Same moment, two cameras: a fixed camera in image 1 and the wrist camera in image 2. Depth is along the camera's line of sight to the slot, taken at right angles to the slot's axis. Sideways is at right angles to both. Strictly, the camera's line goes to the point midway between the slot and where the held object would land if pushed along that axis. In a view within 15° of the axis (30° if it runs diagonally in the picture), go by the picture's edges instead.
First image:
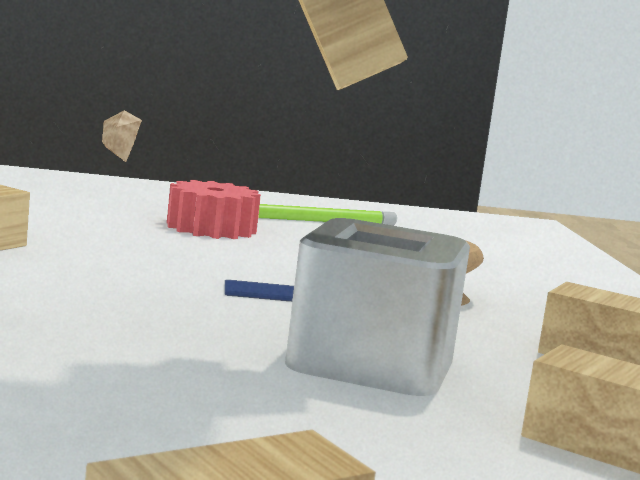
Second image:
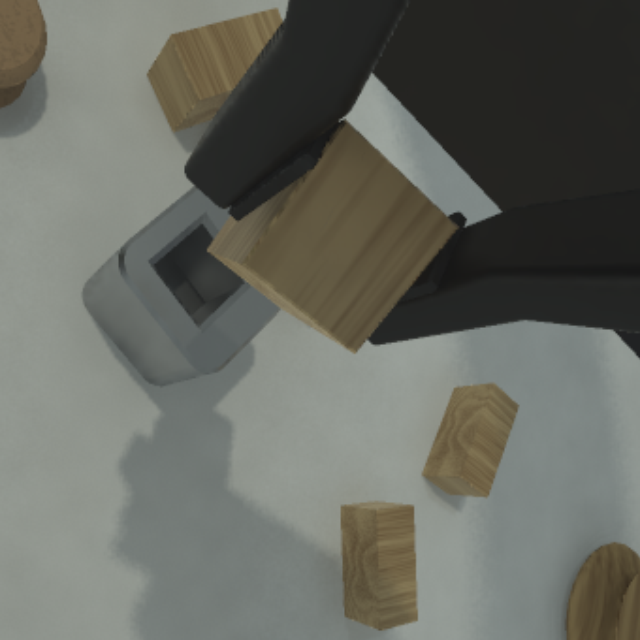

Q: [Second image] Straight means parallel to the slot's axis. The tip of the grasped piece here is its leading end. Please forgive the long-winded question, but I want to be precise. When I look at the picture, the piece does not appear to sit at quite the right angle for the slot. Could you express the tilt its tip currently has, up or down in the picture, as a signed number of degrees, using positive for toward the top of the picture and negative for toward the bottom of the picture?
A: +7°

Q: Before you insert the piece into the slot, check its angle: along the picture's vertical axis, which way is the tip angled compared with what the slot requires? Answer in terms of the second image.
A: Up

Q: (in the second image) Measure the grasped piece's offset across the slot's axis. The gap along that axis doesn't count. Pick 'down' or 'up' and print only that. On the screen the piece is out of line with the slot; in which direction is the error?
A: down

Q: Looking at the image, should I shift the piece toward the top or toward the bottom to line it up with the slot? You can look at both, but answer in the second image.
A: Shift it toward the top of the image.

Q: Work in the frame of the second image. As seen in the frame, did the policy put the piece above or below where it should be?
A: Below

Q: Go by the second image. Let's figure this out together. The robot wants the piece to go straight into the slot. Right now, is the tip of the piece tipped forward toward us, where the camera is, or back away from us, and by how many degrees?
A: Back away from us, 30 degrees.

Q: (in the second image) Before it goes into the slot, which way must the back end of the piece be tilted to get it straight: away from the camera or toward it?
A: The back end must be tilted 30° away from the camera.

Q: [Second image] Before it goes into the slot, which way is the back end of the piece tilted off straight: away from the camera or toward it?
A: The back end is tilted 30° toward the camera.

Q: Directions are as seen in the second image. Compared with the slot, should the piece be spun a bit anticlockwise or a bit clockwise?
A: clockwise

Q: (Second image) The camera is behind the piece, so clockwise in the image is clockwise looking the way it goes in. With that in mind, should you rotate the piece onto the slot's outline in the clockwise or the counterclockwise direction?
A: Rotate it in the clockwise direction.

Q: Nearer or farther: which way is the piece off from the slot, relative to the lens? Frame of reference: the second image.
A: Nearer
